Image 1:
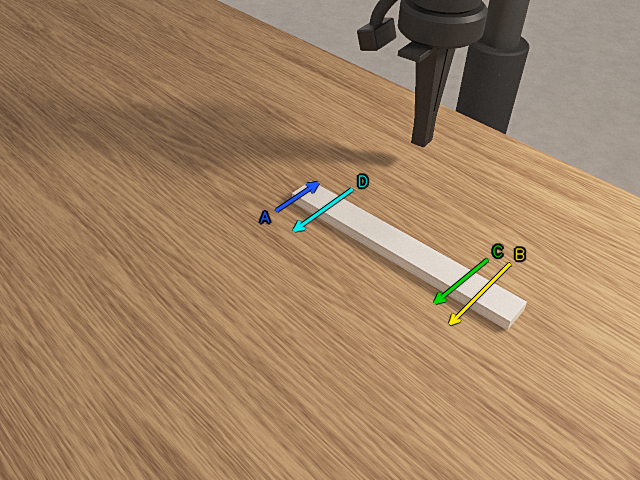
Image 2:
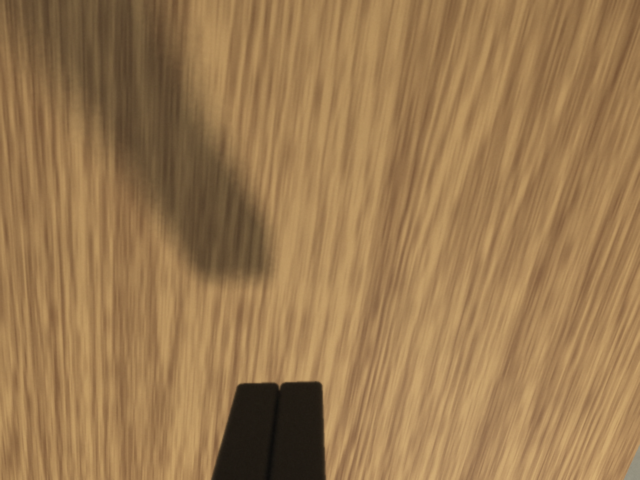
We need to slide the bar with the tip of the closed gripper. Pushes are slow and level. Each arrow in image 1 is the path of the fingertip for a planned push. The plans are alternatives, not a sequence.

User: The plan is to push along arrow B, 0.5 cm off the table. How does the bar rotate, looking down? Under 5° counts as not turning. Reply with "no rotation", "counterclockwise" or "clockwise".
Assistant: clockwise

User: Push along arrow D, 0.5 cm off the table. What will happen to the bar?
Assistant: It slides, and turns counterclockwise by about 25° (seen from above).
